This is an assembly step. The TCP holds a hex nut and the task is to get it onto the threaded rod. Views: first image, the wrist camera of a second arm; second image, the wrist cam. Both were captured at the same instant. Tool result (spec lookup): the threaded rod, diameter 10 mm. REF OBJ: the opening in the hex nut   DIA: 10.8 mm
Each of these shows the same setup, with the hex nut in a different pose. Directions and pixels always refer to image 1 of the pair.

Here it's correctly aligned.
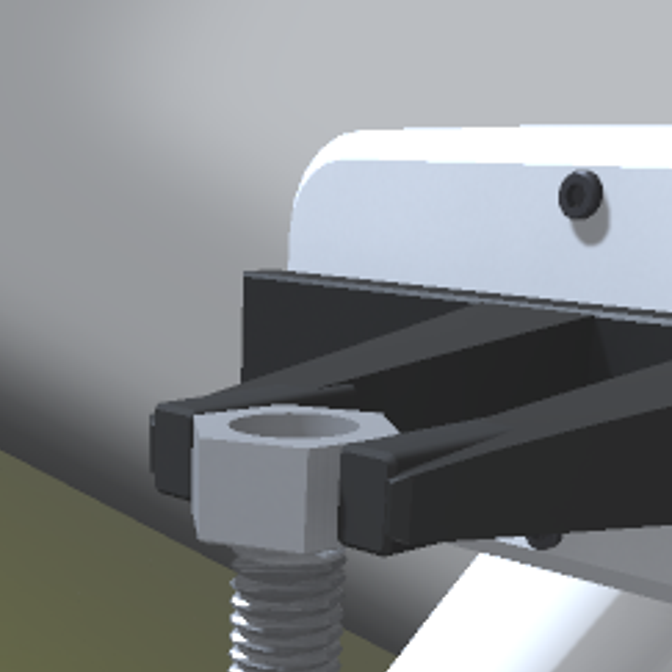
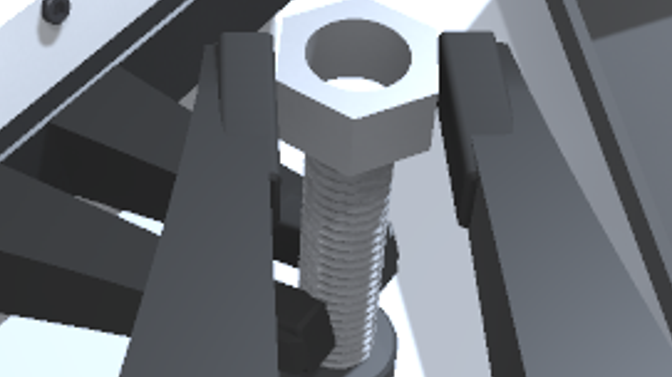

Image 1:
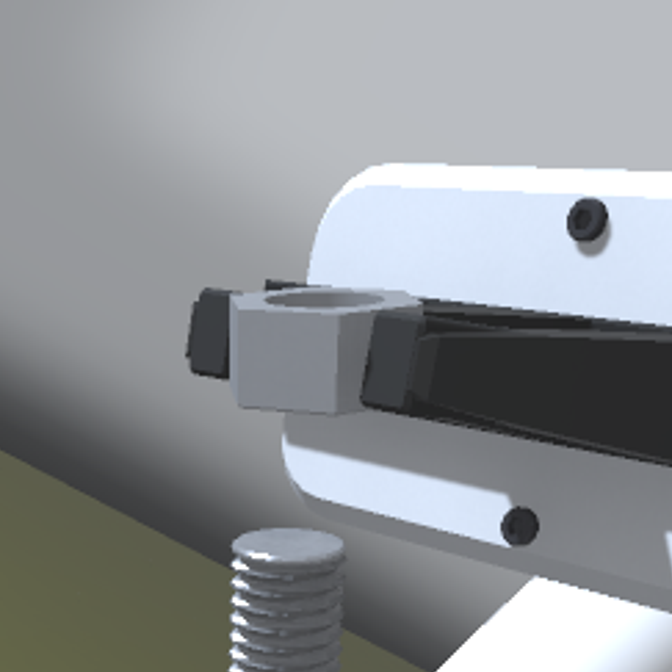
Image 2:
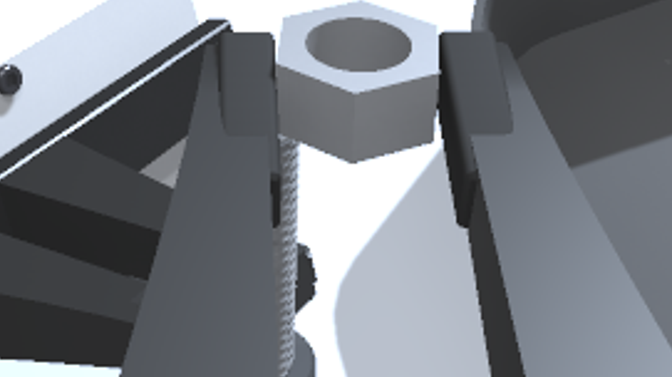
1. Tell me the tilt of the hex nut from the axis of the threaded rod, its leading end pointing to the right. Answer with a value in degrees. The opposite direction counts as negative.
0.8

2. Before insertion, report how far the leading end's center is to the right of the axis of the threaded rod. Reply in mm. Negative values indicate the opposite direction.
2.2

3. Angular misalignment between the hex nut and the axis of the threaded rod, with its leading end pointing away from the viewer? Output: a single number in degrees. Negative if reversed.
0.8

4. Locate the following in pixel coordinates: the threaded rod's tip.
(289, 542)

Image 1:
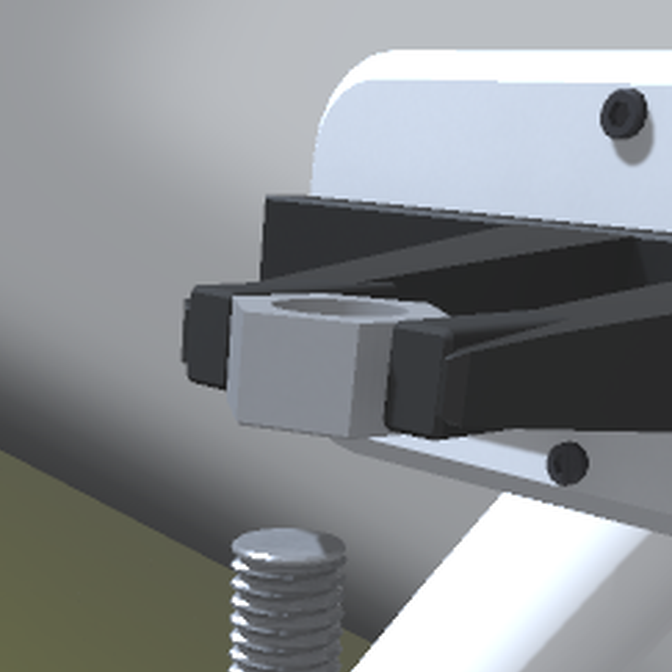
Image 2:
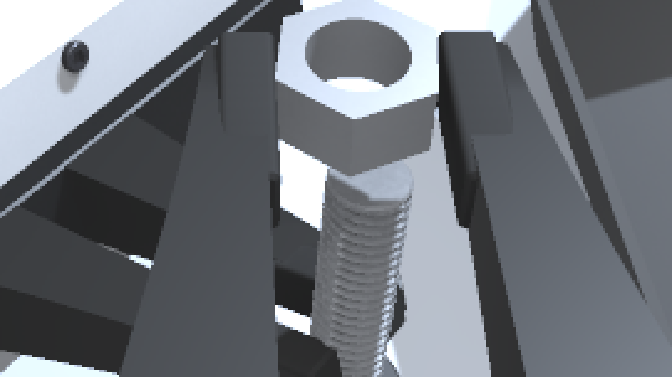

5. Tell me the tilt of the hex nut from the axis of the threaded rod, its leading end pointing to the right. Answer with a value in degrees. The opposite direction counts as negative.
-2.6

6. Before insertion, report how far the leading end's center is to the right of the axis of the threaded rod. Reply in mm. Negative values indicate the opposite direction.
2.9

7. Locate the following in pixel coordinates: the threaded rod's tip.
(289, 542)

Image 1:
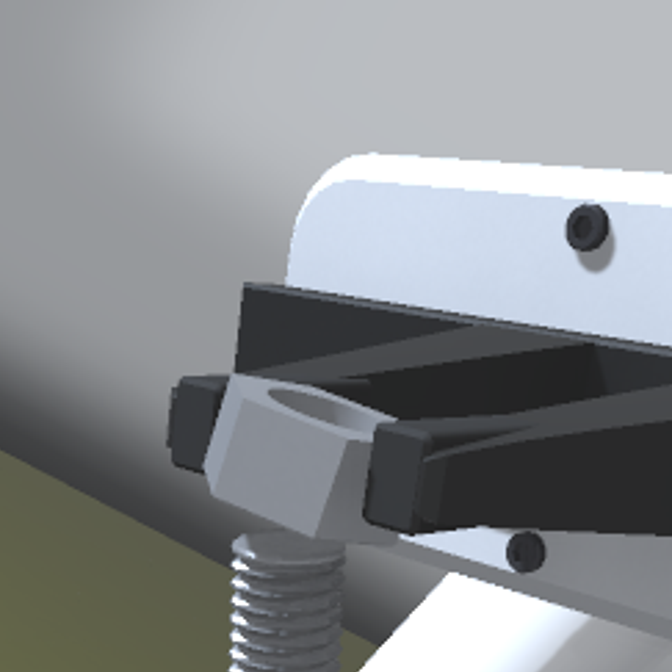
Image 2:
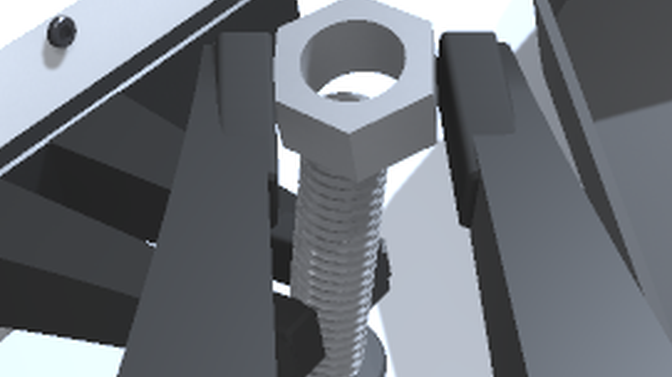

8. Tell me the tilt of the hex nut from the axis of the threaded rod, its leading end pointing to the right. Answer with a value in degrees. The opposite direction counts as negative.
-16.4

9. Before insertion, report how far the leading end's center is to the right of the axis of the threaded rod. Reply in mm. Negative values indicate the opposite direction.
0.5

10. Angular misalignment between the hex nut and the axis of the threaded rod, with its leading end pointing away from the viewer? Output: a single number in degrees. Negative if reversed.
0.1

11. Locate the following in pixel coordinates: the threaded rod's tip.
(289, 542)

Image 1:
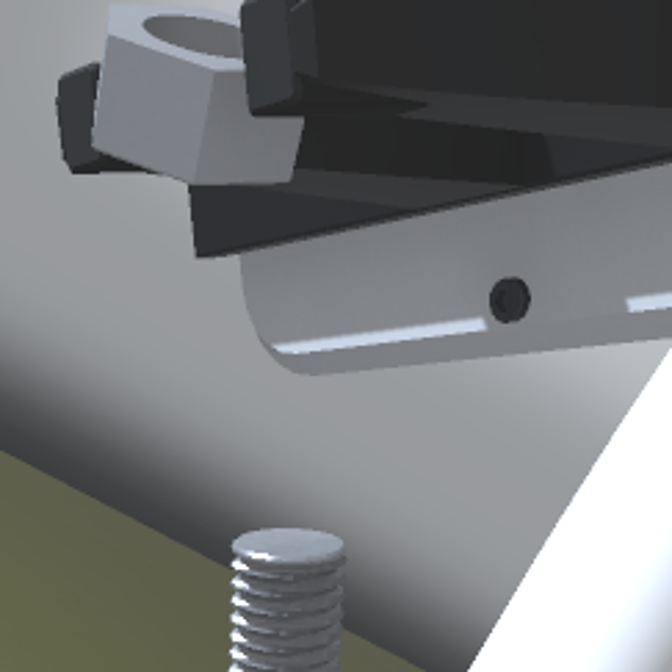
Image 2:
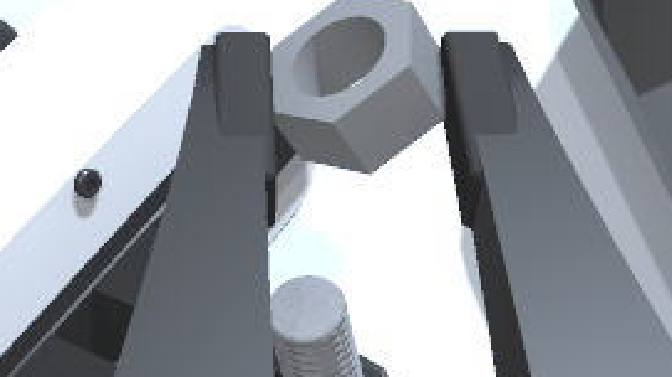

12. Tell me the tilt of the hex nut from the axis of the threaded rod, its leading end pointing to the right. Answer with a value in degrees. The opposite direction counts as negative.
-10.9

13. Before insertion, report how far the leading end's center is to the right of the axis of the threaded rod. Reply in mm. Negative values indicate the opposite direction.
-9.0

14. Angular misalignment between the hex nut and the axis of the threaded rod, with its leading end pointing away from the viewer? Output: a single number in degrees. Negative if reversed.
15.1

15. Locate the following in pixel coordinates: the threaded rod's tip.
(289, 542)

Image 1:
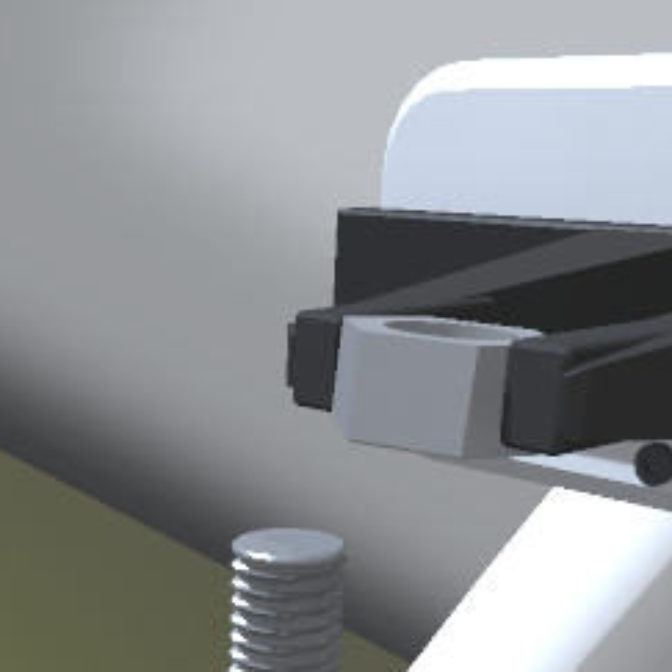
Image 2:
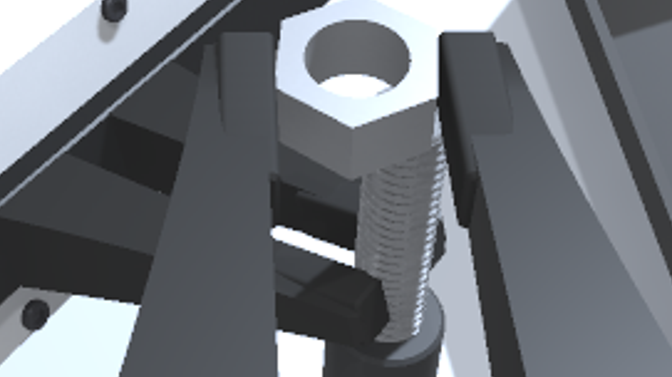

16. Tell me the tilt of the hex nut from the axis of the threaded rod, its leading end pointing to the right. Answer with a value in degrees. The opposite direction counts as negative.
-4.3

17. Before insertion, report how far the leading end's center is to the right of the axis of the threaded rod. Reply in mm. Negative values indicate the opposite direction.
11.5

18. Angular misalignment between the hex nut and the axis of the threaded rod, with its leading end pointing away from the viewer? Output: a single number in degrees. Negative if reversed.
-1.4

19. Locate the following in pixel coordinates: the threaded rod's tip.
(289, 542)
